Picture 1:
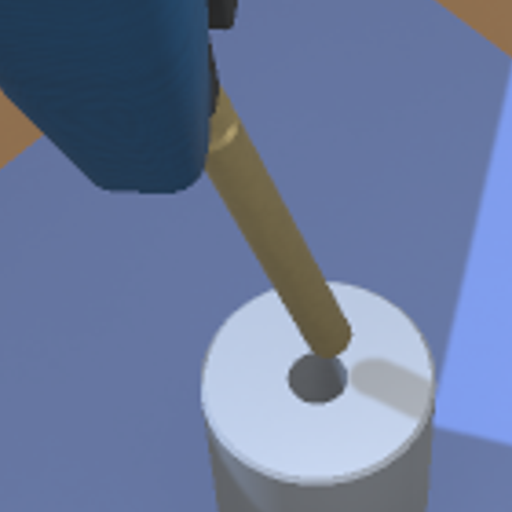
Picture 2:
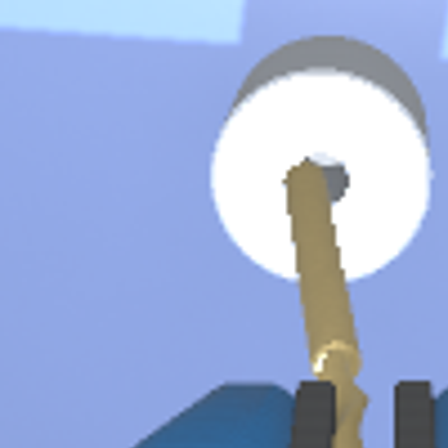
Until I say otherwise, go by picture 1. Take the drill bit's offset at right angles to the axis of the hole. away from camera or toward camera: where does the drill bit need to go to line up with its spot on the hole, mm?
toward camera, 1.0 mm
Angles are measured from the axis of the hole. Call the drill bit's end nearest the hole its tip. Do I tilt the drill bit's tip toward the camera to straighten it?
Yes.
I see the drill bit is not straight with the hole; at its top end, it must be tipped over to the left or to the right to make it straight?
It must be tipped to the right.
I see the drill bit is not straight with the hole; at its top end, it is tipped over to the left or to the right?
It is tipped to the left.
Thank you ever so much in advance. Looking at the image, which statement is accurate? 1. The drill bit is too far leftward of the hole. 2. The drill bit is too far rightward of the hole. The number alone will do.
2
